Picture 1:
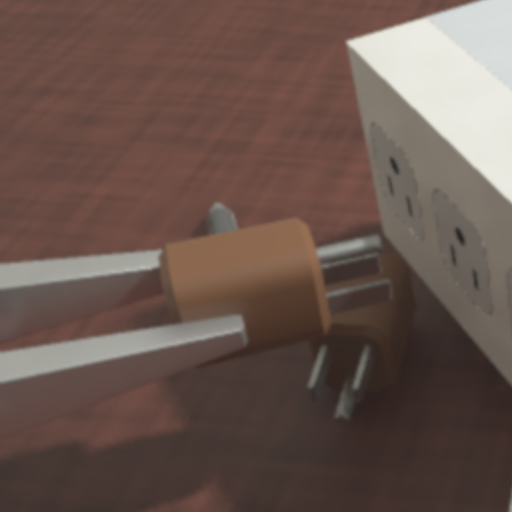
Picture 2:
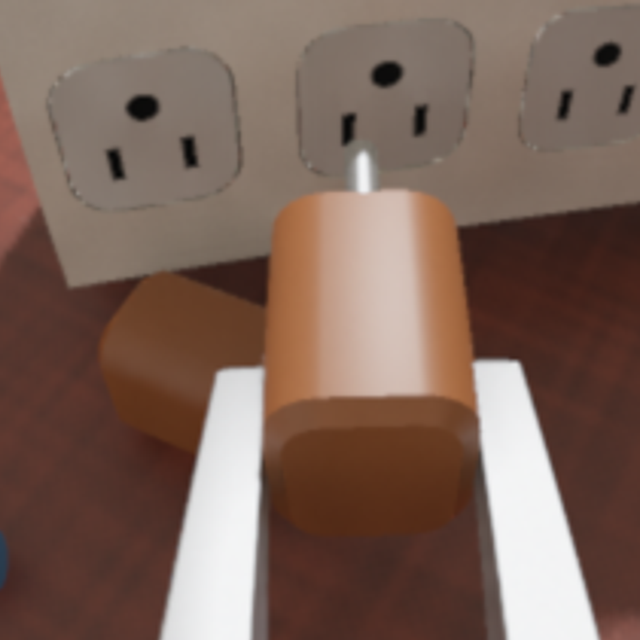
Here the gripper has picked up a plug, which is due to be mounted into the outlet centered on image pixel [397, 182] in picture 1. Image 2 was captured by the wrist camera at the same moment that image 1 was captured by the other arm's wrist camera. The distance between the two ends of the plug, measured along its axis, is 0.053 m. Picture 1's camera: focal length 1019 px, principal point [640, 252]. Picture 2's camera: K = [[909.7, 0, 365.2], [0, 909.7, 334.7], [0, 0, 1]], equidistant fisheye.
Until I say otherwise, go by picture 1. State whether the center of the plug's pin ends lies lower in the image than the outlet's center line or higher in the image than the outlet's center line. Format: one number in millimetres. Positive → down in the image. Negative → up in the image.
19.1

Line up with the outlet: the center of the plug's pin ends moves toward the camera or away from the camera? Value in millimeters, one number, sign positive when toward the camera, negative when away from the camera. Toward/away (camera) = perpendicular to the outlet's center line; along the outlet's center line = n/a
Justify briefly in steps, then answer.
Picture 1: tip at [383, 260], outlet at [397, 182]
Picture 2: tip at [361, 180], outlet at [148, 135]
Let g be the gap along the axis, d the offset away from picture 1's camera, and s the offset downward in picture 1
s ≈ 19.1 mm
In picture 1 it looks 11.3 mm out along the axis: 0.96 g + 0.28 d - 0.01 s = 11.3
In picture 2 it looks 31.5 mm across the axis (right is positive): -0.72 d + 0.69 s = 31.5
Solving: g = 19.4 mm, d = -25.4 mm
=> -25.4

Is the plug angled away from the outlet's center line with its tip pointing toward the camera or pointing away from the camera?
Toward
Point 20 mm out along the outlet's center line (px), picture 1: [334, 205]
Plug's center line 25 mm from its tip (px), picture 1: [288, 282]
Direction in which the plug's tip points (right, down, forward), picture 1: [0.91, -0.22, 0.36]
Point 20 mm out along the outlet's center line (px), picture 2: [155, 219]
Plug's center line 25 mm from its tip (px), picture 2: [365, 301]
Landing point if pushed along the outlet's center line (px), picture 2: [336, 103]
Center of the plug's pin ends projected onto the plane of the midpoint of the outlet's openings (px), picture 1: [447, 234]

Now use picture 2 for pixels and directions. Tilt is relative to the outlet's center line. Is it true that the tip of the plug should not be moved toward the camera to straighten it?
No
